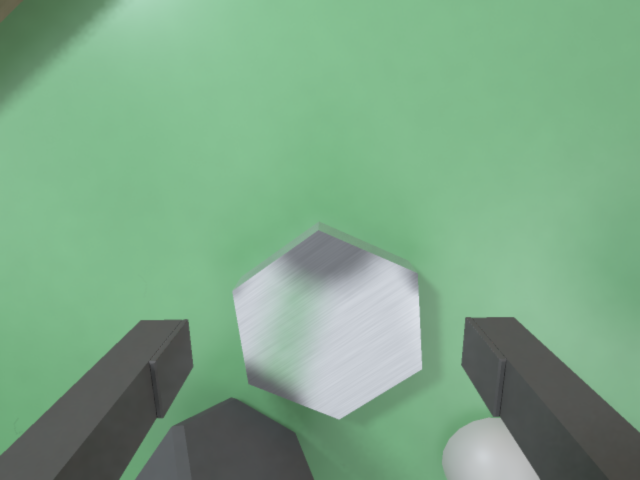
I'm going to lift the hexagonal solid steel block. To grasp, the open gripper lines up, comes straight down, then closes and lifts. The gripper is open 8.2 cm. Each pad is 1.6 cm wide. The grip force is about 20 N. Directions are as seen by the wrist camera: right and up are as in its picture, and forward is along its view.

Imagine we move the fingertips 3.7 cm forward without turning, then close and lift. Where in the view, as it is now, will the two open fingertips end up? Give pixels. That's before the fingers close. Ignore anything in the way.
(222, 318) and (428, 316)

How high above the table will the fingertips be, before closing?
0.8 cm

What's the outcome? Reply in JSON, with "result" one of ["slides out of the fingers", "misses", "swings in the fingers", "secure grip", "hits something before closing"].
{"result": "secure grip"}
